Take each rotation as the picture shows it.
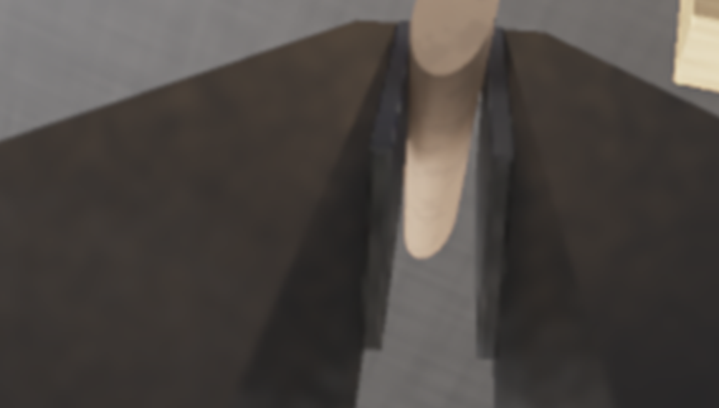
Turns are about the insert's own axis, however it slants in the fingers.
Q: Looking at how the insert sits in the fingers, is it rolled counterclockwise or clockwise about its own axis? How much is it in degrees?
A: 15° clockwise
